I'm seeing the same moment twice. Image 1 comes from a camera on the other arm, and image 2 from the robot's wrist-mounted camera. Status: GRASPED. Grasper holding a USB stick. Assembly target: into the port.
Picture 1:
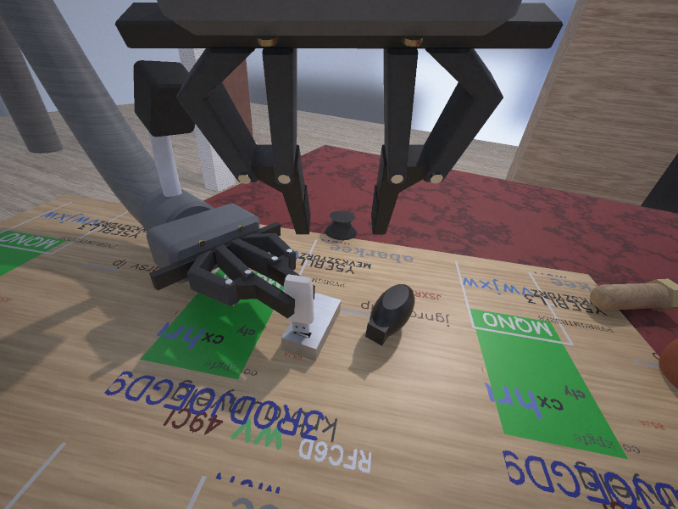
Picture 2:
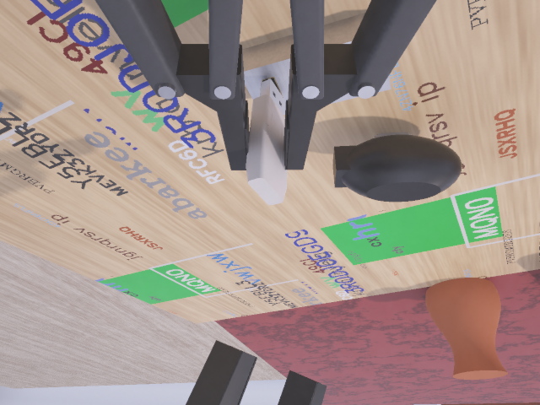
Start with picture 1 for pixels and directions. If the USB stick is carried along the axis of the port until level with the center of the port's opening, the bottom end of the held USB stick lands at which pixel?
(301, 332)
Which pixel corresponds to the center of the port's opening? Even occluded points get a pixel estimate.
(302, 333)
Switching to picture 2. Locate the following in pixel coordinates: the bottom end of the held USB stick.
(272, 91)
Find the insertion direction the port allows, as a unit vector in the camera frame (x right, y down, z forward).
[0.01, -0.84, 0.54]
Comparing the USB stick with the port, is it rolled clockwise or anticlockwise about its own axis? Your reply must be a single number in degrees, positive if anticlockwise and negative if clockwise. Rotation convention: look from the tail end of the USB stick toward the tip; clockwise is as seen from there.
9
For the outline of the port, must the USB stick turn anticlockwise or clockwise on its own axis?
clockwise
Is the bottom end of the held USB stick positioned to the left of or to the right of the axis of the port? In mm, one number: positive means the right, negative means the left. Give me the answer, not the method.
0
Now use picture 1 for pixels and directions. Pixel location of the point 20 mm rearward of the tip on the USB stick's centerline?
(300, 311)
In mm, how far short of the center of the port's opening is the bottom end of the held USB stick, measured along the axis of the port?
2 mm
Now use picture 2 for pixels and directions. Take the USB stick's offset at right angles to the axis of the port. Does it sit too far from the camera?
No.
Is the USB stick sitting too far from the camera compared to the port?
No
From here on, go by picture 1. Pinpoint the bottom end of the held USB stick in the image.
(301, 330)
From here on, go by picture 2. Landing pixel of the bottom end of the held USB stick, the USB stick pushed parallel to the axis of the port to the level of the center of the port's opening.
(272, 87)
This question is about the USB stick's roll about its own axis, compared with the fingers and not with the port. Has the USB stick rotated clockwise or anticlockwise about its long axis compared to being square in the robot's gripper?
anticlockwise
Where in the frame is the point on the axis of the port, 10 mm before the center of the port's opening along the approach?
(272, 108)
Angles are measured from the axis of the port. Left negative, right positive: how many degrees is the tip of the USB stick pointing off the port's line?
2°
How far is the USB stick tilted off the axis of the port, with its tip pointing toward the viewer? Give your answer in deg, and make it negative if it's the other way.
-1
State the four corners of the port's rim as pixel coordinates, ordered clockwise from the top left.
(262, 80), (273, 77), (283, 99), (272, 102)
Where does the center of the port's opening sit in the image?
(272, 90)
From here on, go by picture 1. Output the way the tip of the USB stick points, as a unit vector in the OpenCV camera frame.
[-0.04, 0.81, 0.58]
